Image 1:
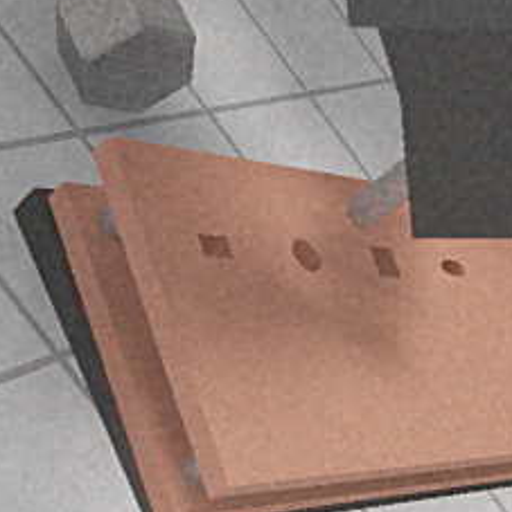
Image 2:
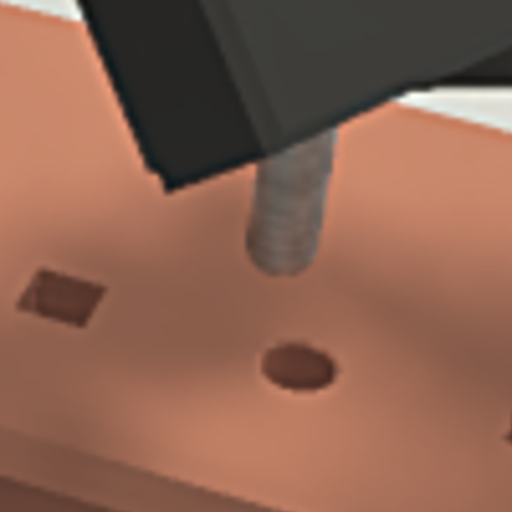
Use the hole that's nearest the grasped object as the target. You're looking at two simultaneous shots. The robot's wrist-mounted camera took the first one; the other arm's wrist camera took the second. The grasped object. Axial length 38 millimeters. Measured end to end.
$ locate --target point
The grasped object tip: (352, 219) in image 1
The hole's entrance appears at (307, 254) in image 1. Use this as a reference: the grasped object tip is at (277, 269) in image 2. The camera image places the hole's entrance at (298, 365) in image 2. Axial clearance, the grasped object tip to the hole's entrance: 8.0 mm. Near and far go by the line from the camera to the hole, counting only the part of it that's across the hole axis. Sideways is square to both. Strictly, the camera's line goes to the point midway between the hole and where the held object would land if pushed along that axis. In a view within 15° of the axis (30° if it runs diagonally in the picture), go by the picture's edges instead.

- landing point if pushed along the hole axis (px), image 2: (261, 367)
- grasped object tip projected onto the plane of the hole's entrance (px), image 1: (315, 247)
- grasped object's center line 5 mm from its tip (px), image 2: (287, 205)
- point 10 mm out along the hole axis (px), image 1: (354, 219)
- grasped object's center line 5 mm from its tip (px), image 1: (377, 200)
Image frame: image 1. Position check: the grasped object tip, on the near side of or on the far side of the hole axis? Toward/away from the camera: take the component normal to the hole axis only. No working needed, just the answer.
far side
